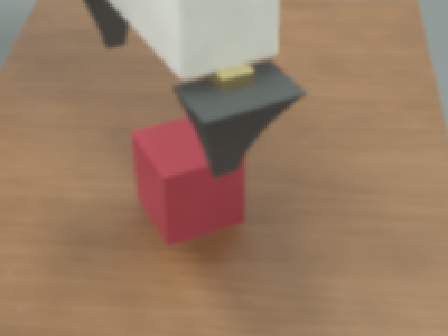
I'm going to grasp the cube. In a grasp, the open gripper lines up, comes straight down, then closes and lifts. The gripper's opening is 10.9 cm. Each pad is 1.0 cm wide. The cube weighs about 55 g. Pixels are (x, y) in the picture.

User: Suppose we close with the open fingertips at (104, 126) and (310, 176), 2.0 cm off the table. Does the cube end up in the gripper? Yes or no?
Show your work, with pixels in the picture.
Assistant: Way in: clear.
The fingers overlap it by 1.9 cm from their tips.
They meet a corner or a slope.
That's too steep for friction to hold.
Answer: No
